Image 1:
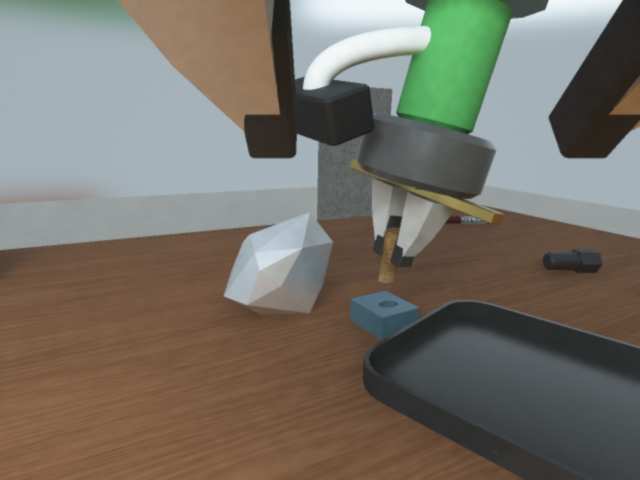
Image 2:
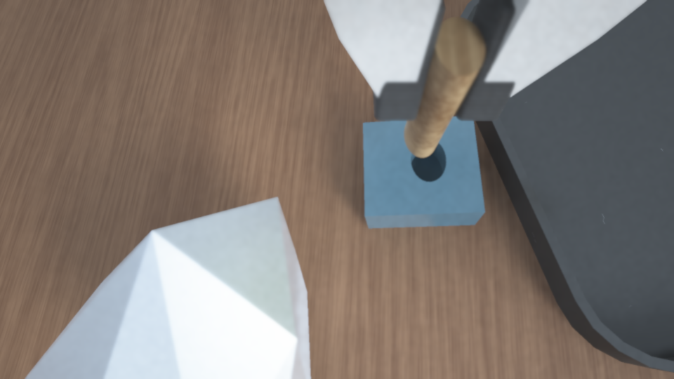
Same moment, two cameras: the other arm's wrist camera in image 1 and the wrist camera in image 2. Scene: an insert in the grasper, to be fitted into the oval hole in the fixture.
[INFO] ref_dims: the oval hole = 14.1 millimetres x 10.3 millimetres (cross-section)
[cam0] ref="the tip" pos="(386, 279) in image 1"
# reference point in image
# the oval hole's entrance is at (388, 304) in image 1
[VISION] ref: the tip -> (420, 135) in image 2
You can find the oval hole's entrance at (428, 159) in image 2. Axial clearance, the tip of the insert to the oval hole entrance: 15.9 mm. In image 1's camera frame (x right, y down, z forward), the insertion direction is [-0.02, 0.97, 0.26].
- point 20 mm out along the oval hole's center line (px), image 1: (390, 275)
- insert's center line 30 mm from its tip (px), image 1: (393, 236)
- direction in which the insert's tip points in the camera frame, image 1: [-0.09, 0.92, 0.37]
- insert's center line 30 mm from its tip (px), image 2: (453, 61)
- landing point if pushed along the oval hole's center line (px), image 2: (417, 160)
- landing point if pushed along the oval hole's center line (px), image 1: (385, 302)
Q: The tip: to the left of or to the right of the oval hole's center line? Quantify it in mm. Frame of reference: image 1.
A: left, 2 mm
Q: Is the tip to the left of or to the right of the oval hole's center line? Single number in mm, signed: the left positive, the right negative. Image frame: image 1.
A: +2
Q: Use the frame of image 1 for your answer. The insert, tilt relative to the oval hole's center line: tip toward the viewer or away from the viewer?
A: away
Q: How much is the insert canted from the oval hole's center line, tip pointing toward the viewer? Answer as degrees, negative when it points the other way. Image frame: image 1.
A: -6
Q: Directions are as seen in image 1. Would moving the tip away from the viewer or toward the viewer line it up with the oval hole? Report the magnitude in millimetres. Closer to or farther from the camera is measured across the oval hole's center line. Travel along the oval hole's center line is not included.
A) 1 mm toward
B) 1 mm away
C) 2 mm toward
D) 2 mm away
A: C
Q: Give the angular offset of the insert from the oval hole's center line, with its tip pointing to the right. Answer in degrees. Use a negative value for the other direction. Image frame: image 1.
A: -5
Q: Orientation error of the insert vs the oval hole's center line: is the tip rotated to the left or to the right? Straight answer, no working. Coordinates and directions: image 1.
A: left
